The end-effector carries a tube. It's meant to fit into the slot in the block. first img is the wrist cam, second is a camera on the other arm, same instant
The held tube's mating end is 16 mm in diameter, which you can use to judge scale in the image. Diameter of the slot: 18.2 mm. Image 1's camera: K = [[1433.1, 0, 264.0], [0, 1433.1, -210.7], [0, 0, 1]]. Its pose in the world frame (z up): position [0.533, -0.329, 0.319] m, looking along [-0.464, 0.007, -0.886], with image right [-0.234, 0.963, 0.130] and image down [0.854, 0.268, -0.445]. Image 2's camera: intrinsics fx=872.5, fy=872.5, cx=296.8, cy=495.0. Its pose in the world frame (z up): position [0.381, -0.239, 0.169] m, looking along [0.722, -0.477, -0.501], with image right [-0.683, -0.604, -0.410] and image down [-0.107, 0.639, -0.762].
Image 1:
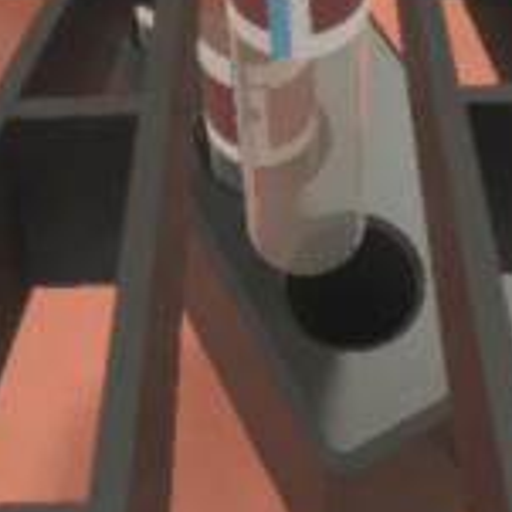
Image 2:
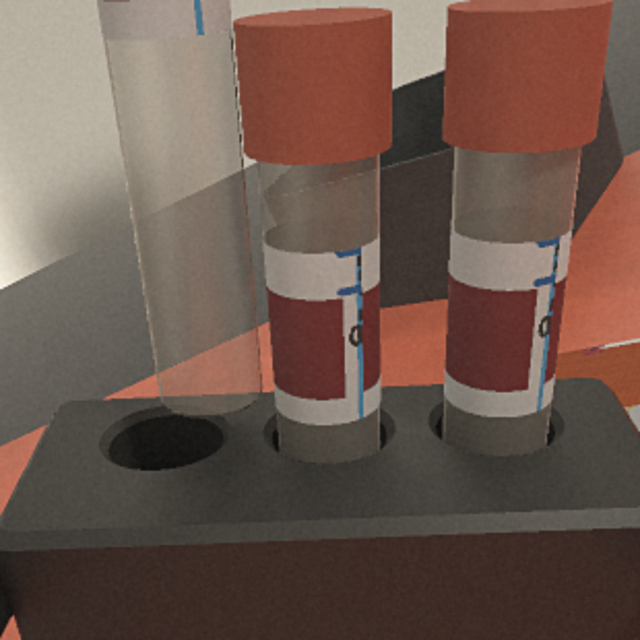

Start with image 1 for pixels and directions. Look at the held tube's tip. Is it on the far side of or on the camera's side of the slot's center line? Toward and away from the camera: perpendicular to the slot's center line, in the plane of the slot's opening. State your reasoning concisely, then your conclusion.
Image 1: tip at (306, 223), slot at (350, 279)
Image 2: tip at (212, 396), slot at (165, 435)
Let g be the gap along the axis, d the offset away from image 1's camera, and s the offset to the right in image 1
s ≈ -6.0 mm
In image 1 it looks 7.2 mm out along the axis: 0.45 g + 0.89 d + 0.03 s = 7.2
In image 2 it looks 5.0 mm out along the axis: 0.88 g - 0.32 d - 0.36 s = 5.0
Solving: g = 5.3 mm, d = 5.6 mm
So: Far side

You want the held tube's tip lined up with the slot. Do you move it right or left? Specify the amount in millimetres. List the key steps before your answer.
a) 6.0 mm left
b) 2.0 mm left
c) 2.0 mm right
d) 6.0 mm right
Tip at (306, 223), slot at (350, 279)
Gap along the axis ≈ 5.2 mm
Pushed straight in, it lands at (306, 241)
Its miss has a component of 43.4 px left
Scale that way ≈ 7.2 px/mm
Offset = 43.4 / 7.2 = 6.0 mm
So: d

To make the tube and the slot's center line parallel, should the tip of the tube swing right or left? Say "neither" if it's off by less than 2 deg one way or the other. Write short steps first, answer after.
Tip at (306, 223)
30 mm back along its center line: (301, 101)
If it were straight, that would be at (301, 101)
The difference has a component of 0.0 px left
At about 8.11 px/mm, that's 0.0 / 8.11 = 0.0 mm
Its tail end leans asin(0.0 / 30) = 0° that way
So: neither
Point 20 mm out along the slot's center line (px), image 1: (351, 205)
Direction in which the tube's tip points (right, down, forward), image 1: [0.04, 0.71, 0.70]
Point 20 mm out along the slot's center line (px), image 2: (146, 315)
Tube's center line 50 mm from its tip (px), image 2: (168, 38)
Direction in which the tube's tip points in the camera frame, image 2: [0.06, 0.83, 0.55]
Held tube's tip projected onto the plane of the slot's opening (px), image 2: (216, 425)
